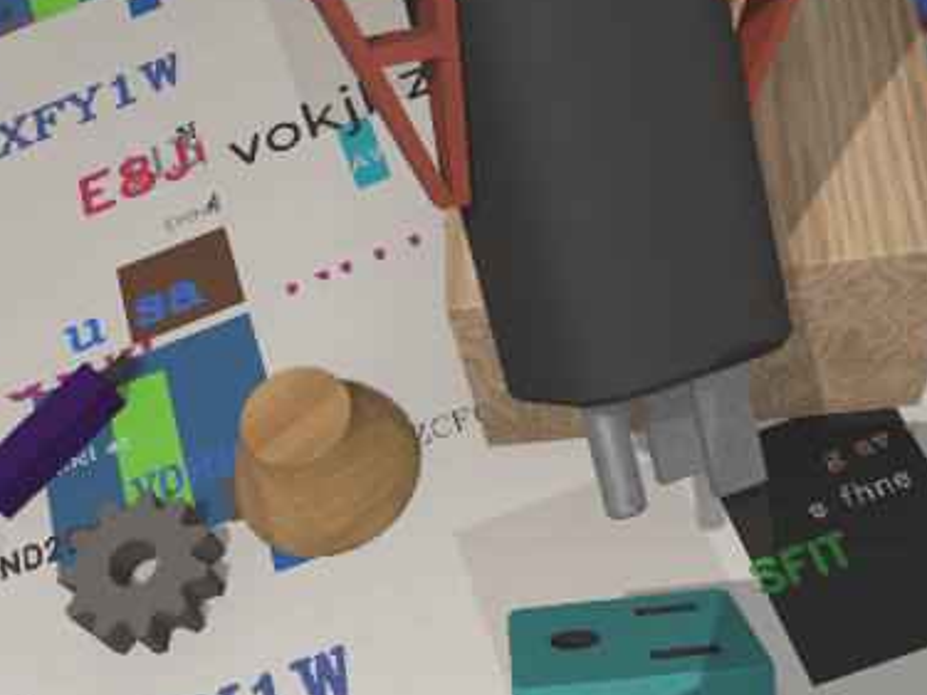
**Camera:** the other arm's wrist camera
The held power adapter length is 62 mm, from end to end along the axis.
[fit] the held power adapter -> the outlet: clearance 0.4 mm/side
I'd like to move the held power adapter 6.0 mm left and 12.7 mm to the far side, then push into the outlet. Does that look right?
No. That move goes the wrong way. Swing the held power adapter's rear end 9° right, pivoting on its tip. Twist it 20° clockwise, as seen from its rear end. Move the held power adapter 6.0 mm left and 12.7 mm to the near side. Then push it straight in.
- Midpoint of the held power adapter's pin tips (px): (672, 497)
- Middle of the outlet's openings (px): (628, 634)
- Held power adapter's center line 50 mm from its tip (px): (568, 53)
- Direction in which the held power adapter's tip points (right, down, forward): [0.28, 0.93, 0.25]
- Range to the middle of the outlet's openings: 12.5 cm
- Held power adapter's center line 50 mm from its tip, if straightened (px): (641, 34)
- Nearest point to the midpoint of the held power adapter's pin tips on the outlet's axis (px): (619, 533)
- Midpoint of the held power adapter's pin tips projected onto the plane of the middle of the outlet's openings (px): (678, 591)
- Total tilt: 9°
